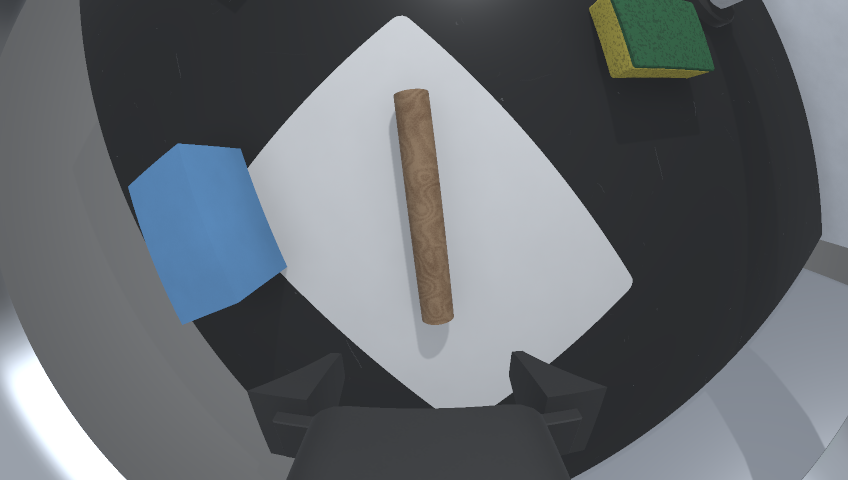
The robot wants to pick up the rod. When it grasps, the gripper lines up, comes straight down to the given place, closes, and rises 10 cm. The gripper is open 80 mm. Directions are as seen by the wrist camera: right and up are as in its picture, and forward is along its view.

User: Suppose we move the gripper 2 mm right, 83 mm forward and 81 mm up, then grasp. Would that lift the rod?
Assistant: Yes

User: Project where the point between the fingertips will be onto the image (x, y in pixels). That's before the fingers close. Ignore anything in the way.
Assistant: (428, 210)

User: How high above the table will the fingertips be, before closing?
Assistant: 13 mm
